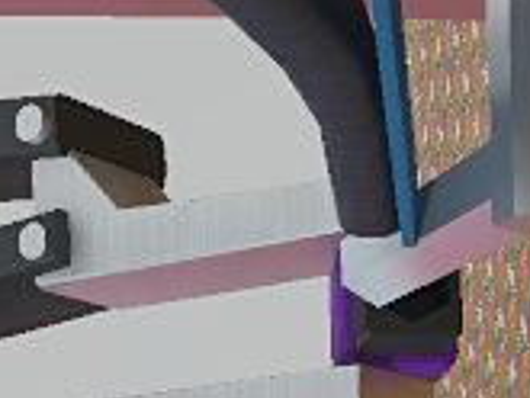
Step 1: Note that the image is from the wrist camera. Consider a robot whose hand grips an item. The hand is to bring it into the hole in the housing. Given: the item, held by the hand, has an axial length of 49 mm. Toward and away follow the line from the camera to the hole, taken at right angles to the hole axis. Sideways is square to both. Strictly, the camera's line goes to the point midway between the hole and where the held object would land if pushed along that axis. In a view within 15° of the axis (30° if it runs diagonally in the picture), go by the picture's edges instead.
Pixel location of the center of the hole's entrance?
[411, 280]
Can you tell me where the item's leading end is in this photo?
[375, 265]
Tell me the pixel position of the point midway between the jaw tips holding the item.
[501, 211]
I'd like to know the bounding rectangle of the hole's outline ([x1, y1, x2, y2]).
[373, 239, 449, 321]
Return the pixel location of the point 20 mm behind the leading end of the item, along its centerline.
[440, 228]
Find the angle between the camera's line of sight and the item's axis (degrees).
20
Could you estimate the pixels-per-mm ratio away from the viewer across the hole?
8.9
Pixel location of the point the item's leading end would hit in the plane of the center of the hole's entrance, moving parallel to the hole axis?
[370, 277]
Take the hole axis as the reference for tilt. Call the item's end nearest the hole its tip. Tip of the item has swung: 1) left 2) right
1
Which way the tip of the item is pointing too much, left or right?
It points too much to the left.
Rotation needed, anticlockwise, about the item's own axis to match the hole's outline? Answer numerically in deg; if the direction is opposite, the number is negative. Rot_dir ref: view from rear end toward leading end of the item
0
